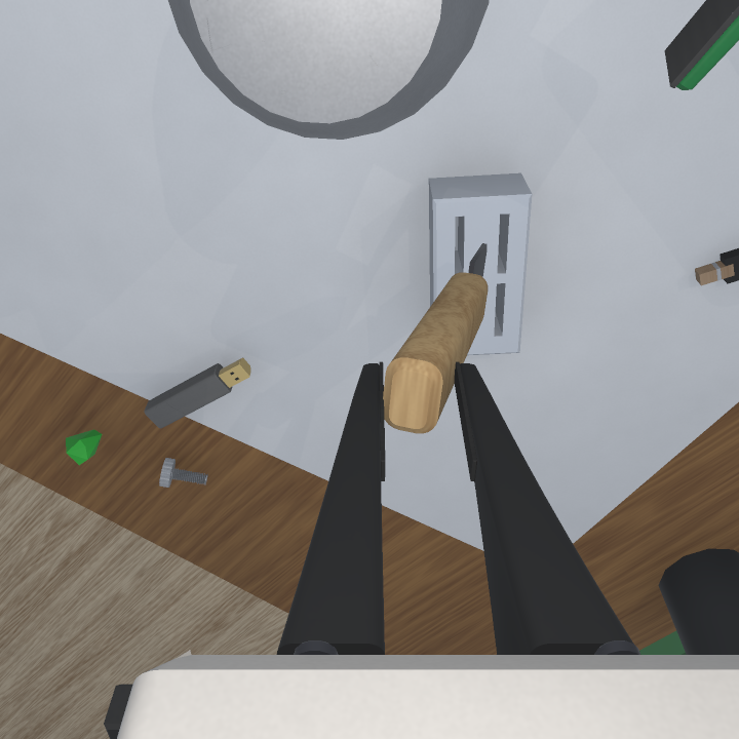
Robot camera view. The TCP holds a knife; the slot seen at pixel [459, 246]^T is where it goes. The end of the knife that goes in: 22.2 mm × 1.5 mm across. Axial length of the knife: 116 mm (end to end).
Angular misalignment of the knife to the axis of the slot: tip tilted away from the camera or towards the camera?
away
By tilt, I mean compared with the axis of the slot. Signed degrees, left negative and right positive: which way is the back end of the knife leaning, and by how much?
-11°
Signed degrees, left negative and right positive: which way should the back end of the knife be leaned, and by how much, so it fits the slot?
+11°
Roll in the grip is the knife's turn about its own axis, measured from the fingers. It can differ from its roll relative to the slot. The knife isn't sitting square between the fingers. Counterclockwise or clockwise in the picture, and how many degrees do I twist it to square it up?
Counterclockwise, 5°
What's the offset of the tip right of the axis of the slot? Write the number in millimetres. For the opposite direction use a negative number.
6
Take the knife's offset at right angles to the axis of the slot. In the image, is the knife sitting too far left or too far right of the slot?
Right
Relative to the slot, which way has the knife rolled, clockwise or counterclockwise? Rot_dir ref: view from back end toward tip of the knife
clockwise
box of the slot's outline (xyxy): [454, 216, 464, 275]
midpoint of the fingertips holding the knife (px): (418, 371)
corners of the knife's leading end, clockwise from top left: (484, 251), (486, 251), (481, 288), (479, 288)
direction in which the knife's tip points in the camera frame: [0.27, -0.36, 0.89]
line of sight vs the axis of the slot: 26°
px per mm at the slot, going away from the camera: 2.4
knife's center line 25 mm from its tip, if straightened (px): (493, 305)
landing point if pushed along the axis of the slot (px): (476, 246)
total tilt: 20°
